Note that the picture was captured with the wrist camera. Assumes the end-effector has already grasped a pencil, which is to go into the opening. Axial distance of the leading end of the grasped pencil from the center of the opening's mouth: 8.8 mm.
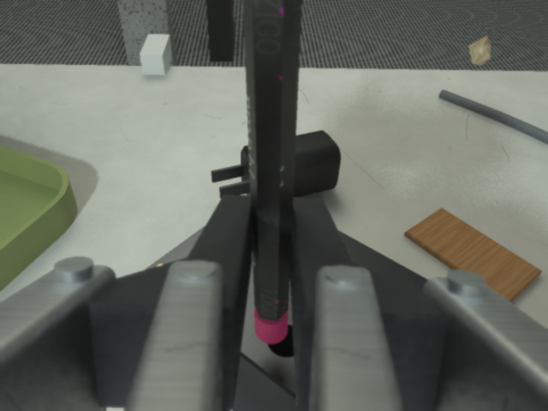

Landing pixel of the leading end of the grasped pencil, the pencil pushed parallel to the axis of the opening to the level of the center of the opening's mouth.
(270, 350)

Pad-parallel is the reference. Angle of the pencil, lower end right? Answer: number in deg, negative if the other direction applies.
1.3

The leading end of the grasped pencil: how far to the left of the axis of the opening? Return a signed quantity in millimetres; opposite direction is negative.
4.1

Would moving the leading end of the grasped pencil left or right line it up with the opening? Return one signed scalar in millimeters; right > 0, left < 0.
4.1

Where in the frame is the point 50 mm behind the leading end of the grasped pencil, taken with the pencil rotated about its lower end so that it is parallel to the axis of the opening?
(277, 180)

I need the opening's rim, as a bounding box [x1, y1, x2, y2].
[266, 324, 305, 357]

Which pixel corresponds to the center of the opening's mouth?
(286, 340)

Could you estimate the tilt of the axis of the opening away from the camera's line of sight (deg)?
33.3°

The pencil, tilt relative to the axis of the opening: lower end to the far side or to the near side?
Far side

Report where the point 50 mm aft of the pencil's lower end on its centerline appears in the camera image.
(271, 186)

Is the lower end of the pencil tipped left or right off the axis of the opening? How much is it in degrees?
Right, 1.2°

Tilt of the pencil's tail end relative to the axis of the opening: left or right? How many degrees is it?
Left, 1.2°

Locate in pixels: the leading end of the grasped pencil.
(271, 331)

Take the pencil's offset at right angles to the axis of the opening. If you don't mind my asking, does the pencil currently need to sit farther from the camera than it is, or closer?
farther

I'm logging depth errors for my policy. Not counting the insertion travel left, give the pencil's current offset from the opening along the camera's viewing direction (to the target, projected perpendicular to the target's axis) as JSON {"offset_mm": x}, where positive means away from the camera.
{"offset_mm": -3.4}

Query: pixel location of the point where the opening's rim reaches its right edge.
(305, 341)

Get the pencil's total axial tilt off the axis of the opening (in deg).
2.6°

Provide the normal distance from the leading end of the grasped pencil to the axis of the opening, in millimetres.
5.4 mm
